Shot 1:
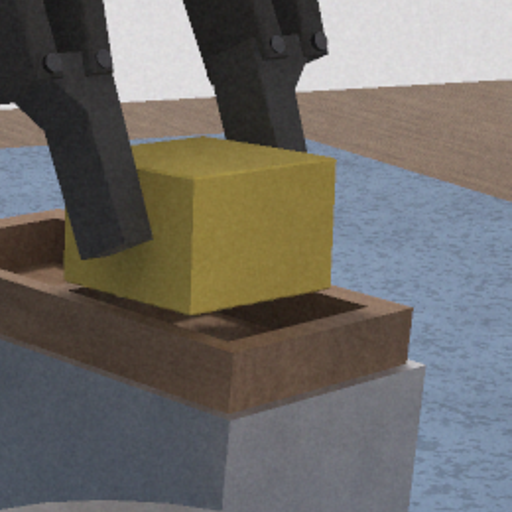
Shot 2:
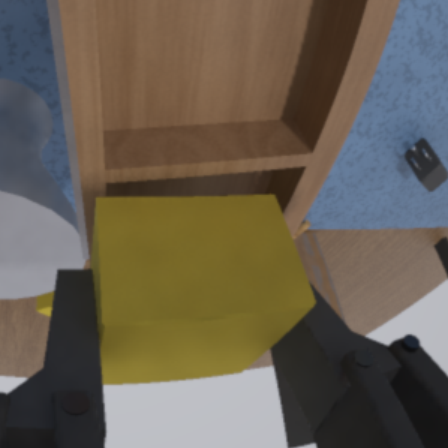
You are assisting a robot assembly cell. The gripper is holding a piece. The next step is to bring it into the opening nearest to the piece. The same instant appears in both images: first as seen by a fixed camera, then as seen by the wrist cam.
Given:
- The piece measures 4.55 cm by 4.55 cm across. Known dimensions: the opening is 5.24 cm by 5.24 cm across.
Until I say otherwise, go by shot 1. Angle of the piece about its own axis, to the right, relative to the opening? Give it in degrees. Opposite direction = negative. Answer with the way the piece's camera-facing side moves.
-6

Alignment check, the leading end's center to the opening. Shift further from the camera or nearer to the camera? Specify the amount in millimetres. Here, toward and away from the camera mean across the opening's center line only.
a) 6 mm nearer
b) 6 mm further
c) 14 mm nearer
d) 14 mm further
b

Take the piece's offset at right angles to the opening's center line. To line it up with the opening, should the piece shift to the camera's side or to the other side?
the other side

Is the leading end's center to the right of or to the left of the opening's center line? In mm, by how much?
Left, 5 mm

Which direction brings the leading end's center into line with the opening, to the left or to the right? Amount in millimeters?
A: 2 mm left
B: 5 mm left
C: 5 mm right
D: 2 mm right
C

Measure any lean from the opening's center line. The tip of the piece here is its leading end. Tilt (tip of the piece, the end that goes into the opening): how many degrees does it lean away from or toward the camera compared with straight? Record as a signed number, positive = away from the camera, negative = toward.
-2°

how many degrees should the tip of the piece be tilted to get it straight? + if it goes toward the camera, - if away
-2°

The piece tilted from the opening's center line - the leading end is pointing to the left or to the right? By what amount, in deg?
Right, 3°

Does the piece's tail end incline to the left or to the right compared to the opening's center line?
Left
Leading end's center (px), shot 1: (195, 285)
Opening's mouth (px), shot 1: (217, 298)
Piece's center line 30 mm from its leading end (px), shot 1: (199, 164)
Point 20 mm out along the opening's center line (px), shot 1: (224, 219)
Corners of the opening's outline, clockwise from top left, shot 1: (67, 290), (207, 261), (368, 306), (228, 341)
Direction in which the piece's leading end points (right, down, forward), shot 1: [0.01, 0.96, 0.26]
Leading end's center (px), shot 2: (172, 248)
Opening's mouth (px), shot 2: (197, 233)
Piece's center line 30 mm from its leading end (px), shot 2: (189, 349)
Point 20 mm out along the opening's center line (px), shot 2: (210, 296)
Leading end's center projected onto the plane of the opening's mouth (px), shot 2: (170, 235)
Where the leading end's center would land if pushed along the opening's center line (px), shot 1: (194, 303)

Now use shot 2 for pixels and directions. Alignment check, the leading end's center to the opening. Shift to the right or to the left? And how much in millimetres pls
Right, 8 mm

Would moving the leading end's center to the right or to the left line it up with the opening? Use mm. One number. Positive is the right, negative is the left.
+8
